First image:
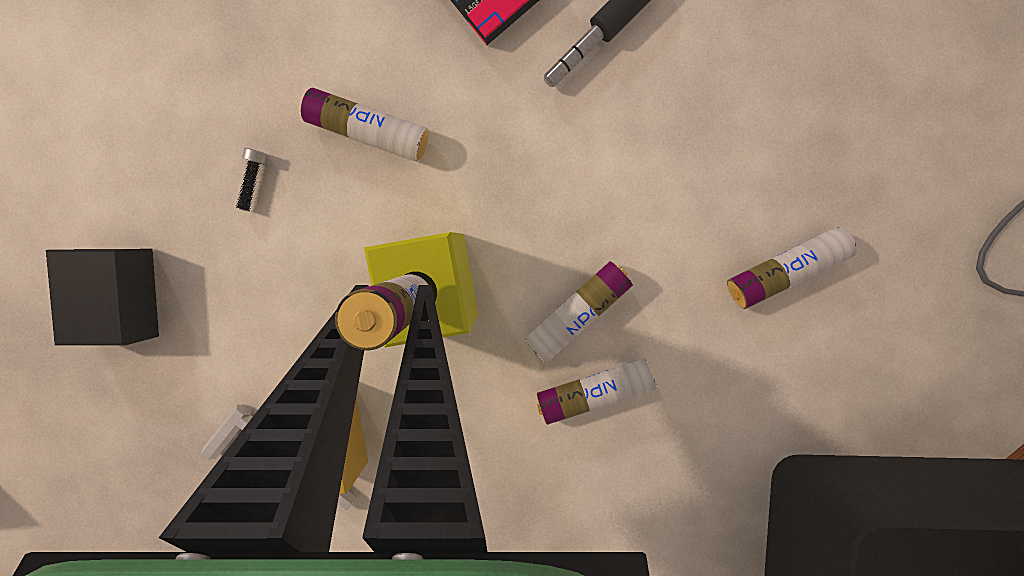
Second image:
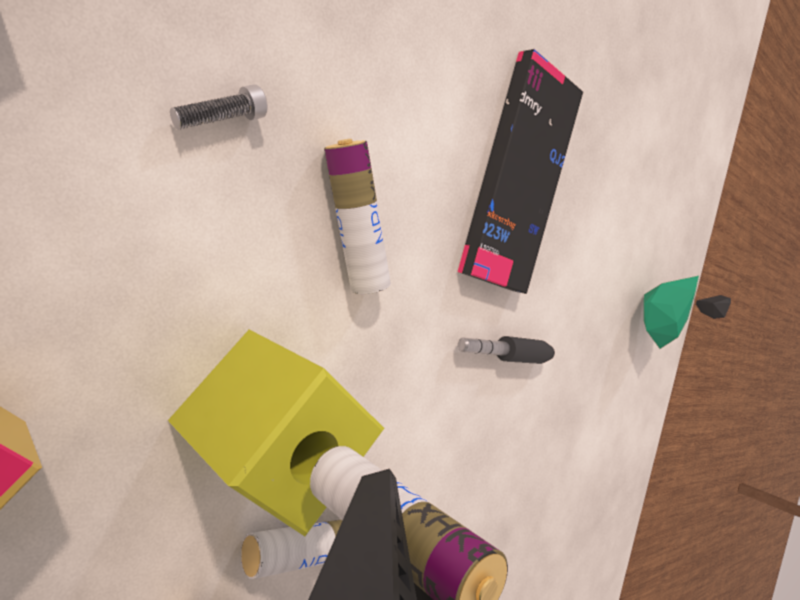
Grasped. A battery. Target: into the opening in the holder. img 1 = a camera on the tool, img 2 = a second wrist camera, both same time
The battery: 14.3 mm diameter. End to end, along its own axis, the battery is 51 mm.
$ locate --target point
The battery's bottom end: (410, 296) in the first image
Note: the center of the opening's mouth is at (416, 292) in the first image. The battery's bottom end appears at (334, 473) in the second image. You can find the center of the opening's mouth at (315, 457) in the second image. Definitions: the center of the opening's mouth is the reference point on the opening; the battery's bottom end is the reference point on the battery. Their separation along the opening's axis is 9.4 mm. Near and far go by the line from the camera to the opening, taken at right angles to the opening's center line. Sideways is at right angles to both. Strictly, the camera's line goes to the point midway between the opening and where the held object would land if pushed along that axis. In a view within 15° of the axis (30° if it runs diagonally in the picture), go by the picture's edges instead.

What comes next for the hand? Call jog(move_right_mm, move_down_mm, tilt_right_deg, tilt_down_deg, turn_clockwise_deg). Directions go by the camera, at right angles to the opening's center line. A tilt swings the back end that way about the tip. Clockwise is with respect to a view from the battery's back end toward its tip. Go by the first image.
jog(0.0, -0.1, 0, 0, 0)
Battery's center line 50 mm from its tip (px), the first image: (365, 320)
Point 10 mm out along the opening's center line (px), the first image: (409, 295)
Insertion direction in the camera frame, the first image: [0.01, -0.09, 1.00]
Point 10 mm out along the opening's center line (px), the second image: (336, 473)
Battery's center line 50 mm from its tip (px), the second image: (484, 588)
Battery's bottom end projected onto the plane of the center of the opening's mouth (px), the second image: (314, 458)
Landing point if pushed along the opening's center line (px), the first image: (416, 293)
